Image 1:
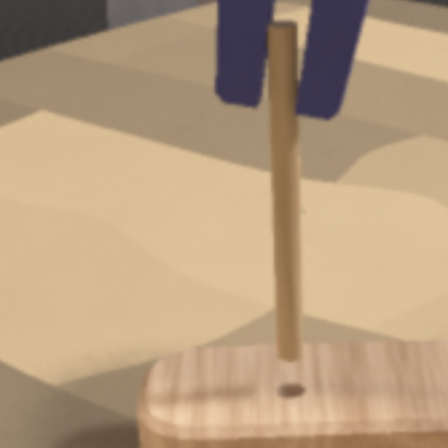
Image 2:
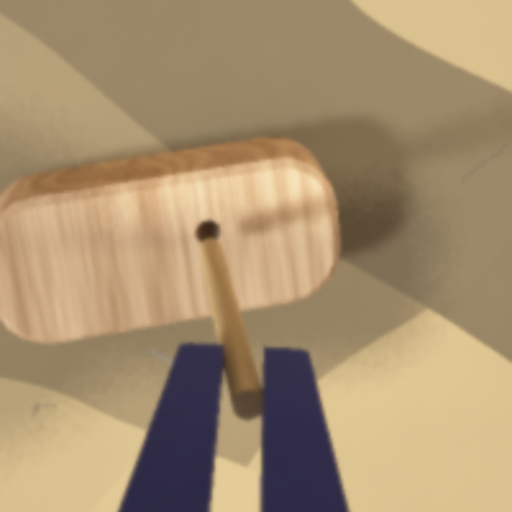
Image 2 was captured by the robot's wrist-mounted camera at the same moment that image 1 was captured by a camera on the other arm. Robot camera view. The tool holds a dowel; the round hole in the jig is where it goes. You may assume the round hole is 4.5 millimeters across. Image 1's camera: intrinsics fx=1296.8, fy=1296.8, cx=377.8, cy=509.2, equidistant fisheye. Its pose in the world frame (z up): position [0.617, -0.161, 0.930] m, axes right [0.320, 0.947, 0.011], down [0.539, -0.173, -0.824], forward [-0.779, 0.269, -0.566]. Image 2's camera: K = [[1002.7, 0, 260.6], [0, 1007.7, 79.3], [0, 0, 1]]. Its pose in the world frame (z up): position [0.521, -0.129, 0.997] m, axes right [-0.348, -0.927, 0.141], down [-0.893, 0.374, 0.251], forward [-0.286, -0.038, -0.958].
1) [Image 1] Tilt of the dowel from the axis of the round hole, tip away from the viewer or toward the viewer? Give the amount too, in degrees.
3° away
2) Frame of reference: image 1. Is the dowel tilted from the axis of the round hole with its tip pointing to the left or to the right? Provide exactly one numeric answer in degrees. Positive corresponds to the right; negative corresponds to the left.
0
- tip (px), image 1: (290, 354)
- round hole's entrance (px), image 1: (289, 390)
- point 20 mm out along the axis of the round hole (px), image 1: (286, 270)
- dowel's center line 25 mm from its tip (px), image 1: (286, 203)
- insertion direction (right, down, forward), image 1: [-0.01, 0.82, 0.57]
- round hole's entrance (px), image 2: (208, 232)
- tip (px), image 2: (210, 249)
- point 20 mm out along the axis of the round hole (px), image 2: (220, 283)
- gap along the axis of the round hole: 5.8 mm
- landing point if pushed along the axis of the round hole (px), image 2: (207, 236)
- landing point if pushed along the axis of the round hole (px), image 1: (291, 388)
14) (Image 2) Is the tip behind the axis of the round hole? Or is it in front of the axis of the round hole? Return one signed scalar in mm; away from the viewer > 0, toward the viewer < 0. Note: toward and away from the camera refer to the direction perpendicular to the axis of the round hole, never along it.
0.6
